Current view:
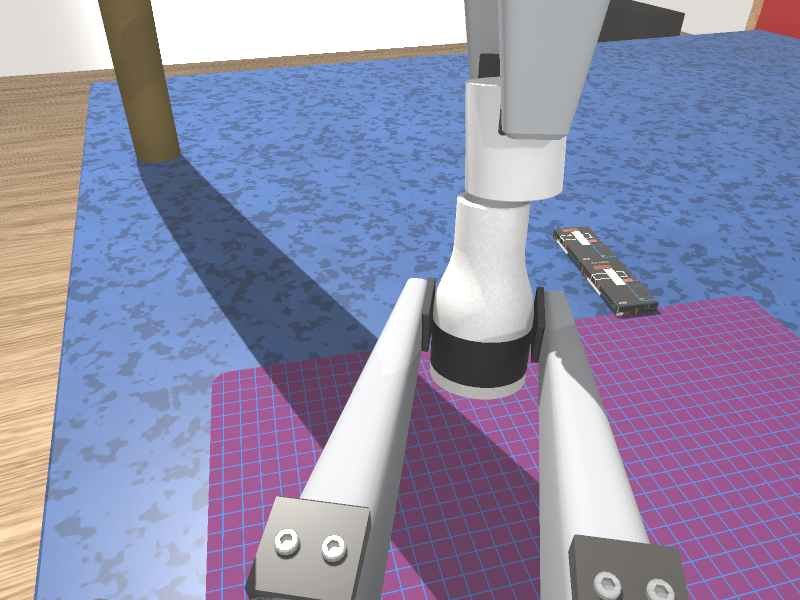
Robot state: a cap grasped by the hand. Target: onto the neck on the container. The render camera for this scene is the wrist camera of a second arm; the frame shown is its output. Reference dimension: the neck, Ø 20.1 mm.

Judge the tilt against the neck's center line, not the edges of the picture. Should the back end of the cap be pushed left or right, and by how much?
Right, 4°

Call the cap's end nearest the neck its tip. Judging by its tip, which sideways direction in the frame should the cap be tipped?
Left

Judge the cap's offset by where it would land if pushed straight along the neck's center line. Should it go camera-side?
Yes.

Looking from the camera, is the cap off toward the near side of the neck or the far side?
Far side

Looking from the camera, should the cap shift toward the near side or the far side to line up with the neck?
Near side

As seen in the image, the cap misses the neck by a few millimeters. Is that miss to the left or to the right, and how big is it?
To the right, 4.9 mm
